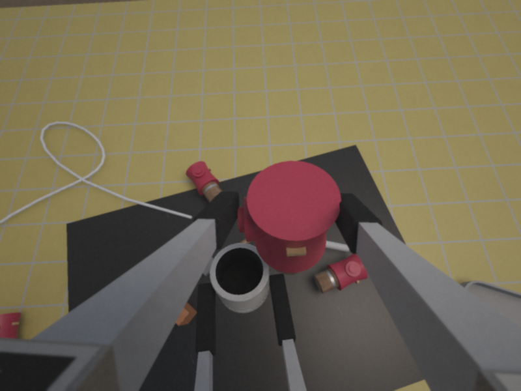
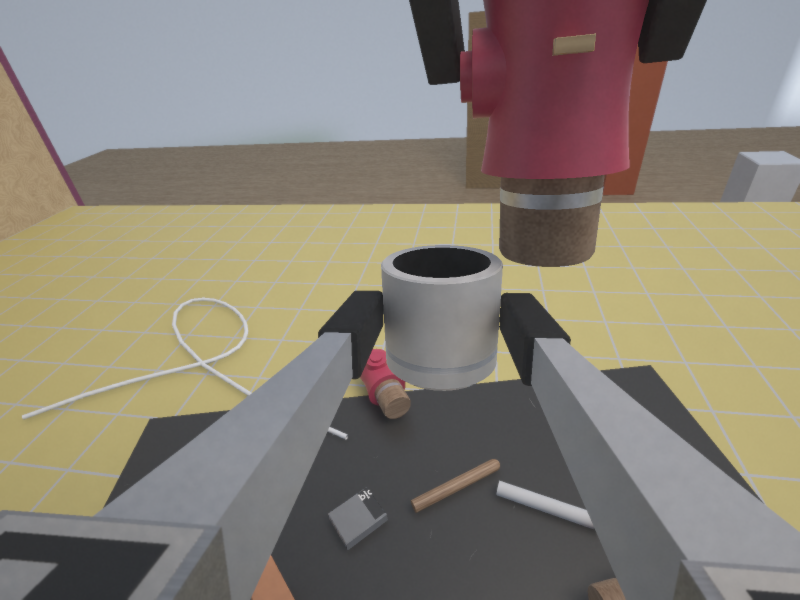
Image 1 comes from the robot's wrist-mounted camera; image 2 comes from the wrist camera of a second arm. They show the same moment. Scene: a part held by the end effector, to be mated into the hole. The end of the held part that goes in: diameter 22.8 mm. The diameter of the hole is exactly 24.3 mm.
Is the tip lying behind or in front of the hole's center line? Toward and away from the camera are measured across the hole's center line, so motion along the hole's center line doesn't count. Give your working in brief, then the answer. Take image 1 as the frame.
Image 1: tip at (288, 253), hole at (239, 270)
Image 2: tip at (545, 252), hole at (441, 261)
Let g be the gap along the axis, d the offset away from image 1's camera, and s the offset to the right in image 1
s ≈ 25.7 mm
In image 1 it looks 0.4 mm out along the axis: 0.33 g + 0.91 d - 0.25 s = 0.4
In image 2 it looks 2.2 mm out along the axis: 0.95 g + 0.31 d - 0.03 s = 2.2
Solving: g = 0.8 mm, d = 7.2 mm
Answer: behind

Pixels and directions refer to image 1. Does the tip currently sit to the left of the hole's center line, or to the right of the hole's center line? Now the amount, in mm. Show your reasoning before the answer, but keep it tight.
Tip at (288, 253), hole at (239, 270)
Gap along the axis ≈ 0.6 mm
Pushed straight in, it lands at (288, 254)
Its miss has a component of 50.1 px to the right
Scale that way ≈ 1.95 px/mm
Offset = 50.1 / 1.95 = 25.7 mm
Answer: 25.7 mm right

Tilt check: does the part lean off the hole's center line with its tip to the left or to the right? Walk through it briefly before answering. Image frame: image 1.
Tip at (288, 253)
50 mm back along its center line: (292, 205)
If it were straight, that would be at (296, 201)
The difference has a component of 4.5 px to the left
At about 2.75 px/mm, that's 4.5 / 2.75 = 1.6 mm
Its back end leans asin(1.6 / 50) = 2° that way, so its tip points to the right
Answer: right

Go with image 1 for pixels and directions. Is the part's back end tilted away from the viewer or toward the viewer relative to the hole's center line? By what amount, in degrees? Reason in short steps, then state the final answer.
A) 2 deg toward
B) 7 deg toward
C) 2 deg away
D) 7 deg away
If it were straight, the part would be seen about 22° from end-on
It's seen about 20° from end-on
Its back end leans 22 - 20 = 2° toward the viewer, so its tip points away from the viewer
Answer: A
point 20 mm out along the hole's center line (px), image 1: (235, 255)
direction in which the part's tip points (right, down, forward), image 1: [0.06, 0.53, 0.85]
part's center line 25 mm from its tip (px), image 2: (553, 147)
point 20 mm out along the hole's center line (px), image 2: (441, 178)
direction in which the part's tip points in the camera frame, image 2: [0.07, 0.91, 0.41]
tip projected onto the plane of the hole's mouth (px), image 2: (544, 254)

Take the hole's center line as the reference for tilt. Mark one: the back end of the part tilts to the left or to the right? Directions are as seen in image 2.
left

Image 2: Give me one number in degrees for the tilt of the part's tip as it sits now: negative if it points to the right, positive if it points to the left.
-2°
